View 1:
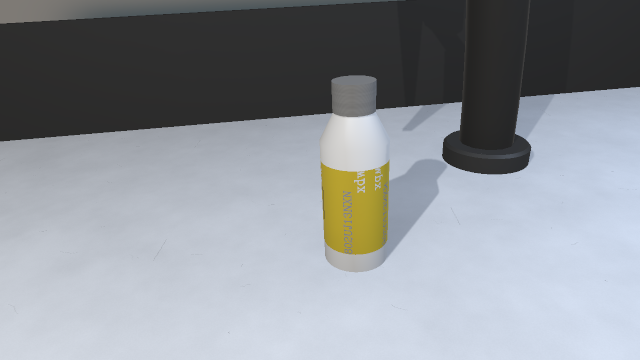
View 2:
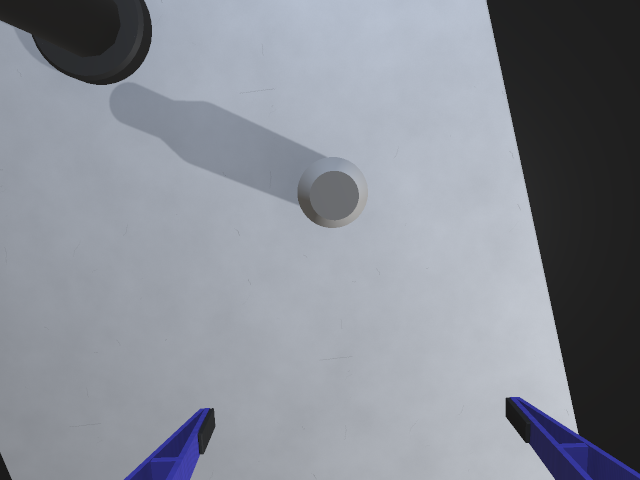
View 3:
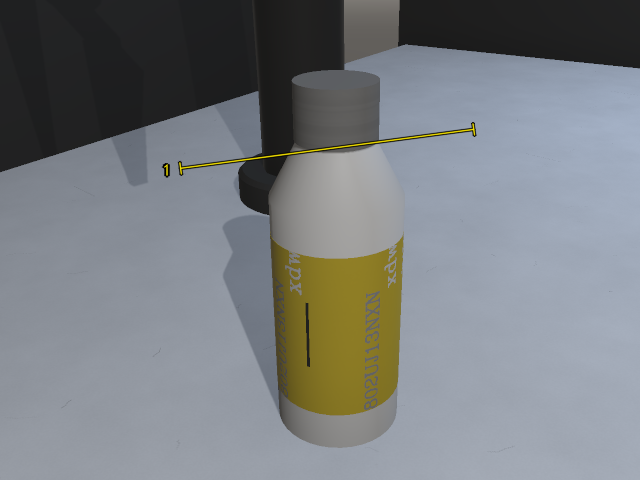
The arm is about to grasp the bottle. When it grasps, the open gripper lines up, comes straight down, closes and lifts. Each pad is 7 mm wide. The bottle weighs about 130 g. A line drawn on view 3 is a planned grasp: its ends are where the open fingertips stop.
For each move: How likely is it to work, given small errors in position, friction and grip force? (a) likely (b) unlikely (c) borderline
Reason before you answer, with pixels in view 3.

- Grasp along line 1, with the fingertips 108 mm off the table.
Open fingertips: (180, 168) and (473, 129)
Way in: clear.
The fingers overlap it by 22 mm from their tips.
Width at the pads: 27 mm
Once gripped, the pads press on it head-on.
Weight: about 130 g
Center of mass: (337, 283), 2 mm horizontally from the middle of where it's gripped
The pads can hold that.
Answer: a
